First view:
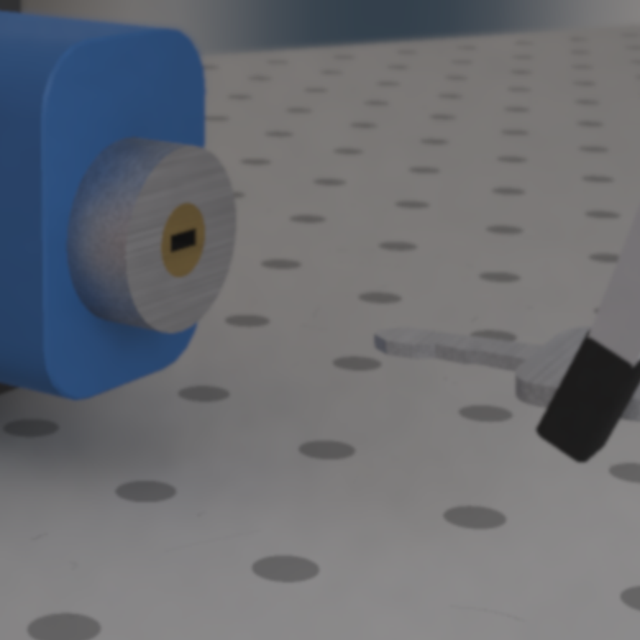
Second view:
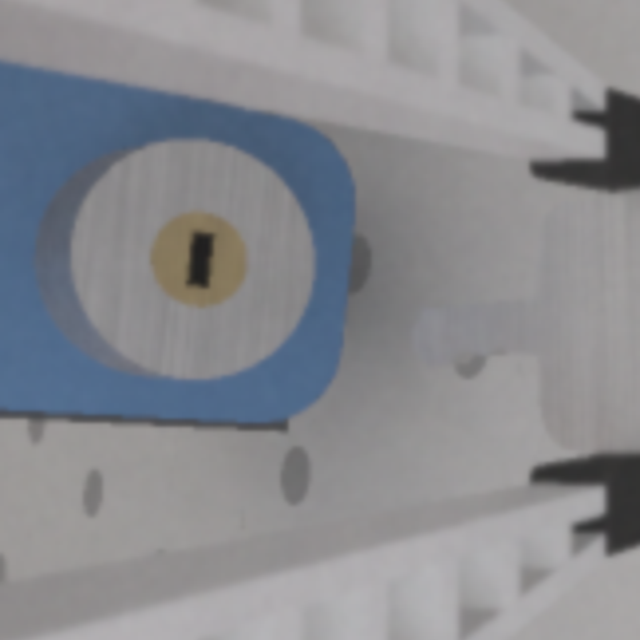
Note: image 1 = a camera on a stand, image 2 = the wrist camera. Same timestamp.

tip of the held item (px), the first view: (377, 338)
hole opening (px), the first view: (183, 240)
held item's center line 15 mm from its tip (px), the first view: (468, 351)
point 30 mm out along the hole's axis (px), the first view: (337, 267)
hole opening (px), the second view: (200, 259)
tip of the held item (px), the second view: (421, 339)
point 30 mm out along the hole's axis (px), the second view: (313, 252)
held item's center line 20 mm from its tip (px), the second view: (518, 331)
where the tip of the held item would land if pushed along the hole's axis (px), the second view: (246, 336)
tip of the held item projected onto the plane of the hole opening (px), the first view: (149, 293)

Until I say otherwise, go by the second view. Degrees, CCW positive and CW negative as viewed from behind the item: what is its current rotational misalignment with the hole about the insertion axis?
5.9°

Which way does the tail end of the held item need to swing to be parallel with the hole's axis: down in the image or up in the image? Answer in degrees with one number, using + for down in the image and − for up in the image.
2.9

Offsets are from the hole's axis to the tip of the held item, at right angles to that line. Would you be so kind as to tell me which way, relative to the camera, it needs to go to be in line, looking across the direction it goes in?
Toward the camera

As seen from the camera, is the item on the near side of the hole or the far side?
far

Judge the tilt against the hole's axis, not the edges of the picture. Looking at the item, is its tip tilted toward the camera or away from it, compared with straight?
away

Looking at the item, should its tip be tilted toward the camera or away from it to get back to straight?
toward

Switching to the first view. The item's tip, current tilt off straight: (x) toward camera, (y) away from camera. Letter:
x
